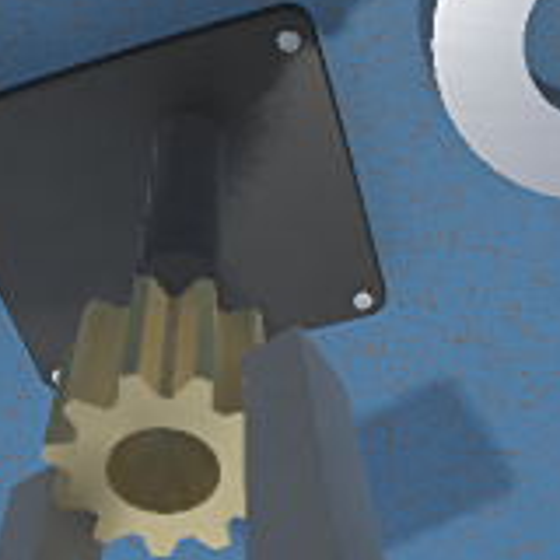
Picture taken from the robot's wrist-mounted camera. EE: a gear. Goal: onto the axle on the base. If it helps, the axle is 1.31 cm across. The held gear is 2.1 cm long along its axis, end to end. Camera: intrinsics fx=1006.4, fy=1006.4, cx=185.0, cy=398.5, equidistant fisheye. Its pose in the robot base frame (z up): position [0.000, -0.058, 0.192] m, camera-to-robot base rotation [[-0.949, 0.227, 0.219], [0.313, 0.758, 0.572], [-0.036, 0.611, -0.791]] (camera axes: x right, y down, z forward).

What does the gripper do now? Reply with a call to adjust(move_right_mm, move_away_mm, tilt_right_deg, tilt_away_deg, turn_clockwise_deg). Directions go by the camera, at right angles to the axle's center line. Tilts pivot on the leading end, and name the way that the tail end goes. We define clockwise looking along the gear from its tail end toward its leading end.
adjust(0.0, -0.1, 0, 0, 0)
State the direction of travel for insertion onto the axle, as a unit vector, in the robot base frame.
[0.00, 0.00, -1.00]
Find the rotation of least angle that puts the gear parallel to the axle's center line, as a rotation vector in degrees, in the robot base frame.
[0, 0, 0]
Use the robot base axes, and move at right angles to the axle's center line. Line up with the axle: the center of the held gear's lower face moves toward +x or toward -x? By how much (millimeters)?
0 mm
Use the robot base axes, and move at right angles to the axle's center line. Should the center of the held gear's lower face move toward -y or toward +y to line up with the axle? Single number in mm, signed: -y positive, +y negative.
0
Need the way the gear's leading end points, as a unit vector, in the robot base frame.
[0.00, 0.00, -1.00]
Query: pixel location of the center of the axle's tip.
(177,289)
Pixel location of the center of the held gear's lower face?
(171,366)
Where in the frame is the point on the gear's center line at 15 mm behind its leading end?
(165,438)
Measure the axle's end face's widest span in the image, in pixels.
88
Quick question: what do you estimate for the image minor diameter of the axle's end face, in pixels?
74
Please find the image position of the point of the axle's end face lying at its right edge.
(221,293)
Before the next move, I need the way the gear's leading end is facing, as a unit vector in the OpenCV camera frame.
[0.04, -0.61, 0.79]
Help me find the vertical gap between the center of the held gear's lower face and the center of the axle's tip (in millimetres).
19
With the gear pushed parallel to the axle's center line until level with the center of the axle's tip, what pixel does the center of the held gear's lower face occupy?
(177,290)
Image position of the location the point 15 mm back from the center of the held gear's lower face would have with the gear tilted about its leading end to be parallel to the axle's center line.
(165,439)
